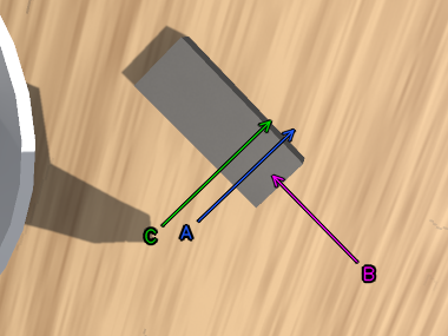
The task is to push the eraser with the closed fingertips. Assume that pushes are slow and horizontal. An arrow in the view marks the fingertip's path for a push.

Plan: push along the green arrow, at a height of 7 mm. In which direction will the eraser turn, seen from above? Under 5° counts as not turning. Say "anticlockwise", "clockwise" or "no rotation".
anticlockwise
